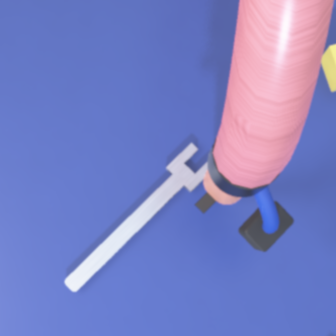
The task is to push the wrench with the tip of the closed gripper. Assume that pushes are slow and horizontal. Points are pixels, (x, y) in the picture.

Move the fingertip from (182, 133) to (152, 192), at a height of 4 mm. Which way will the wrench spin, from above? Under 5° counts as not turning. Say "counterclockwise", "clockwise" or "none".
none
